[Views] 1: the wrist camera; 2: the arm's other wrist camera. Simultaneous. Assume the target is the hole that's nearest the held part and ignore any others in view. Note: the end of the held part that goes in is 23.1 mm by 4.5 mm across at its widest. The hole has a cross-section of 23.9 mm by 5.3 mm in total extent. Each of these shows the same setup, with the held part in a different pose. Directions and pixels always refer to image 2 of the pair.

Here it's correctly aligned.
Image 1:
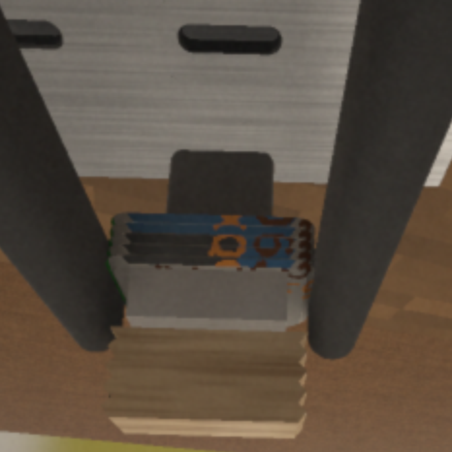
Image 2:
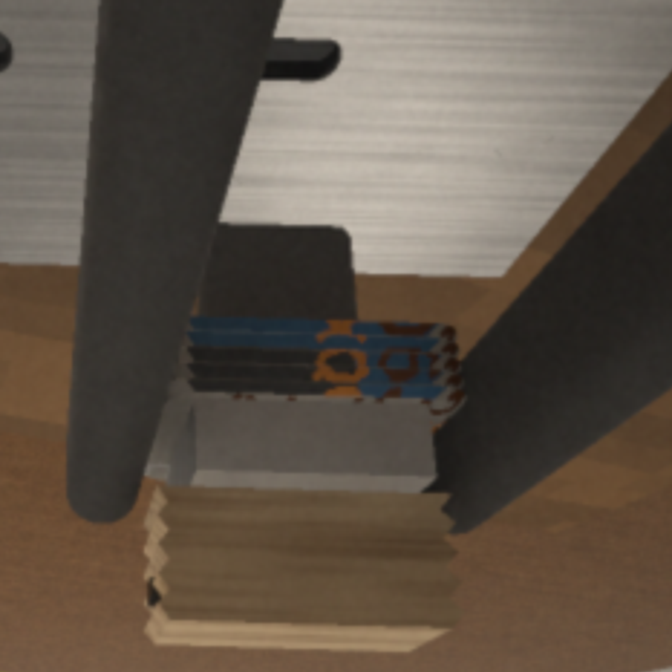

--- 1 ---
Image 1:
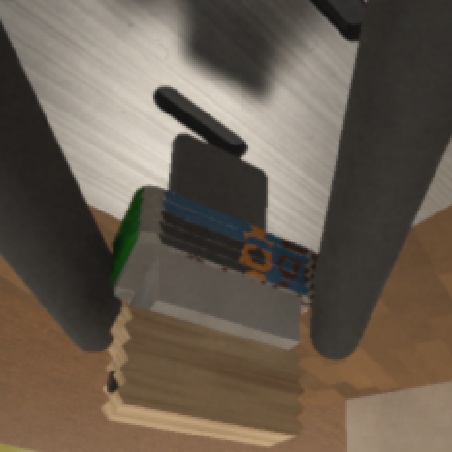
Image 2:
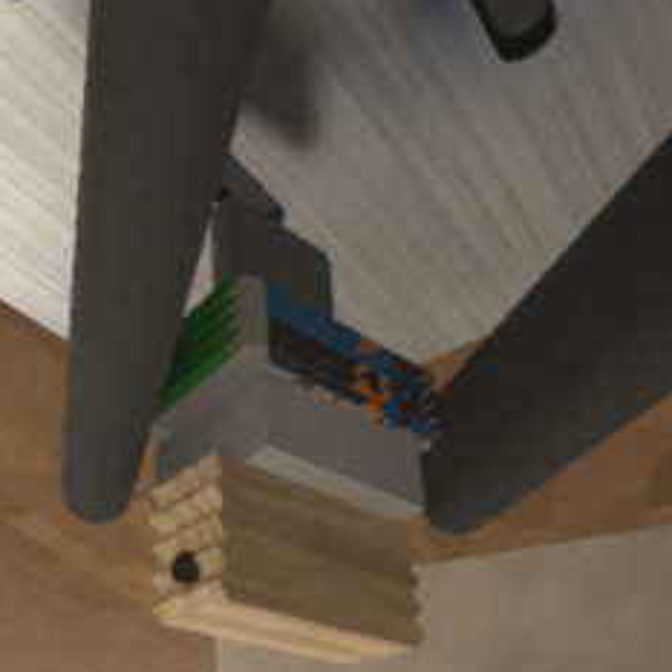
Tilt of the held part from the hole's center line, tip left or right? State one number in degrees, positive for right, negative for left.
0
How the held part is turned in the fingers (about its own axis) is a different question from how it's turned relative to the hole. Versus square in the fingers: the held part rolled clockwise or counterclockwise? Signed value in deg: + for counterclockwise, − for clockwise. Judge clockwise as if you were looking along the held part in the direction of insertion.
-30
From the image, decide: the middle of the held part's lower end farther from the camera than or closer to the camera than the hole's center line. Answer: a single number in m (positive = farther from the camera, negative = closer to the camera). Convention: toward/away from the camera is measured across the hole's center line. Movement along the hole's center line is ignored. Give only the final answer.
-0.0006
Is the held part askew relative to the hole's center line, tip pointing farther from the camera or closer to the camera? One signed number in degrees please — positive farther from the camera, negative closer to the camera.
0
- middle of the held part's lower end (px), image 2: (272, 235)
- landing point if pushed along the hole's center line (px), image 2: (268, 173)
